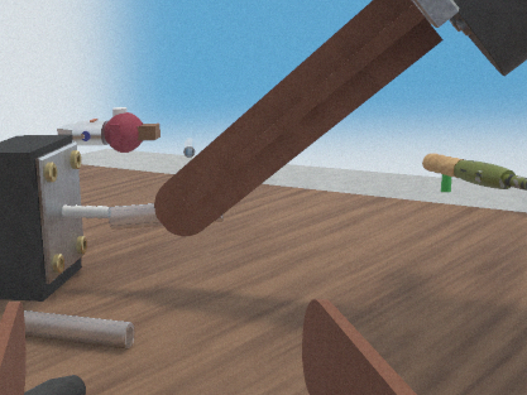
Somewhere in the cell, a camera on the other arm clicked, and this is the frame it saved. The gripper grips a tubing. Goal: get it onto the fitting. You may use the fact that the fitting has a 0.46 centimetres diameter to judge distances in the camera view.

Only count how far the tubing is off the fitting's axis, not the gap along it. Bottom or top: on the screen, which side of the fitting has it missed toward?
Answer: bottom
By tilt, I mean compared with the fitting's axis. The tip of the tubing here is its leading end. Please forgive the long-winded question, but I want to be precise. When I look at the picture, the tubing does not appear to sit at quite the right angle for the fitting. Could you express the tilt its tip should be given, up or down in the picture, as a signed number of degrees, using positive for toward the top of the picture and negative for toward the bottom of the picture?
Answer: +5°
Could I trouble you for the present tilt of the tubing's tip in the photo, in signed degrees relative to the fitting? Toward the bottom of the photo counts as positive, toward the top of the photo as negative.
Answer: +5°
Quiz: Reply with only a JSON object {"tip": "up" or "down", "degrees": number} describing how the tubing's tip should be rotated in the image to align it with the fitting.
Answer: {"tip": "up", "degrees": 5}
